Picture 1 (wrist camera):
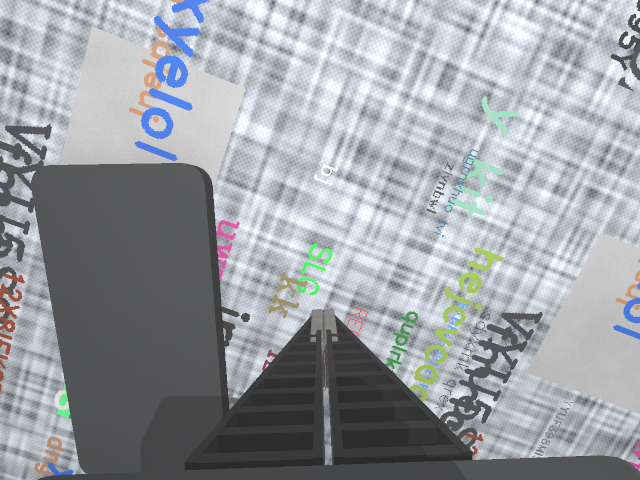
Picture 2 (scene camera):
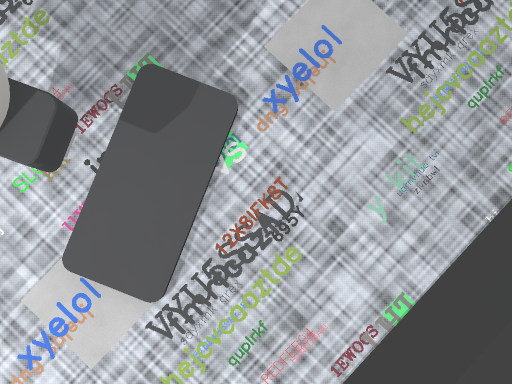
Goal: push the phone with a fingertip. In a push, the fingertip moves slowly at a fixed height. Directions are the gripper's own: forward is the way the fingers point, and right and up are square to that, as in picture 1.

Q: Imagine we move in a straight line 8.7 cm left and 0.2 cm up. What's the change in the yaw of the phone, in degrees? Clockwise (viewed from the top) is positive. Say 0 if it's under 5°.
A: 0

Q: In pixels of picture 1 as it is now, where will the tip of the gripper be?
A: [140, 330]

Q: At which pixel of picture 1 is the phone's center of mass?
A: [142, 330]

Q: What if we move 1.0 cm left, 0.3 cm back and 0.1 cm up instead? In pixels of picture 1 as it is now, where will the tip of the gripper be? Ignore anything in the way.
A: [302, 327]
